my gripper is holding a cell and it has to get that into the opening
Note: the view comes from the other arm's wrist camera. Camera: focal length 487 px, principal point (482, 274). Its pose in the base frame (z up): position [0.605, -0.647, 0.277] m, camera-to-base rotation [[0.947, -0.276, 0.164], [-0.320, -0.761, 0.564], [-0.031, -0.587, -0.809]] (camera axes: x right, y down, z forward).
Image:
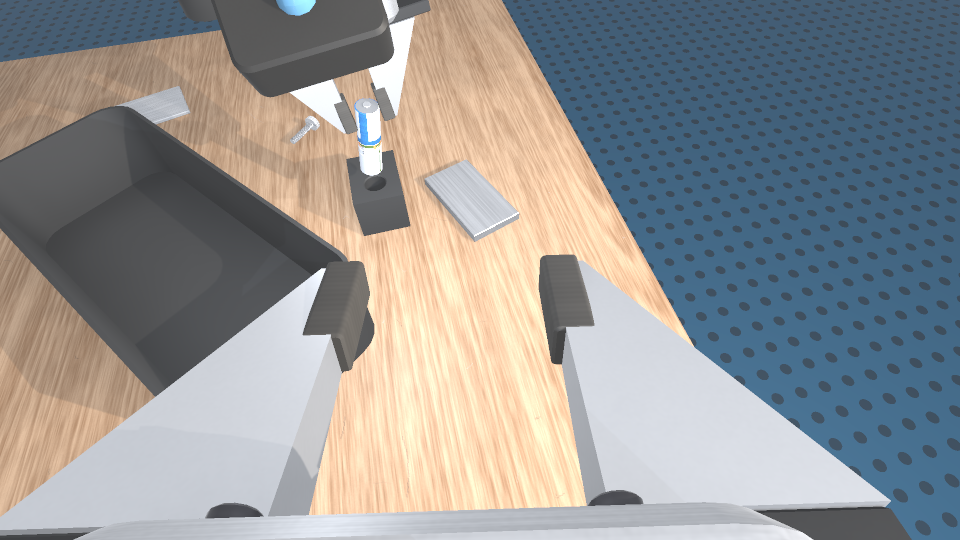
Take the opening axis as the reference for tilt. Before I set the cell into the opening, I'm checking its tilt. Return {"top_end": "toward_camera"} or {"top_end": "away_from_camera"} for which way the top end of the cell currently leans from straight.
{"top_end": "toward_camera"}
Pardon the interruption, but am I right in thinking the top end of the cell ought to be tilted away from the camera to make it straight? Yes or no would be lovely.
Yes
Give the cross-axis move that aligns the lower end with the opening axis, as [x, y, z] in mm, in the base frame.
[-0.4, 0.6, 0.0]
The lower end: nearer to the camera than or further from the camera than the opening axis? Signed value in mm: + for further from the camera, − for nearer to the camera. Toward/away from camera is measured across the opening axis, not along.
-0.6
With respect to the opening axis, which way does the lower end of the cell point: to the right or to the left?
Left
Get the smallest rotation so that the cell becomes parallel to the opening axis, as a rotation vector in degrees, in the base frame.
[-6, -8, 0]
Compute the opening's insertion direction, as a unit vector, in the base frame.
[0.00, 0.00, -1.00]
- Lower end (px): (371, 167)
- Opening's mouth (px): (375, 182)
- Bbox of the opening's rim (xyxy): [364, 175, 385, 190]
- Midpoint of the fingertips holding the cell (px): (370, 122)
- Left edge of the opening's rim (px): (364, 185)
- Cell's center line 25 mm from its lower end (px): (369, 139)
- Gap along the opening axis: 13.9 mm
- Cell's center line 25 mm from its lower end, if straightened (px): (362, 137)
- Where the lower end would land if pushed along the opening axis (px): (375, 183)
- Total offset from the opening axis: 0.8 mm
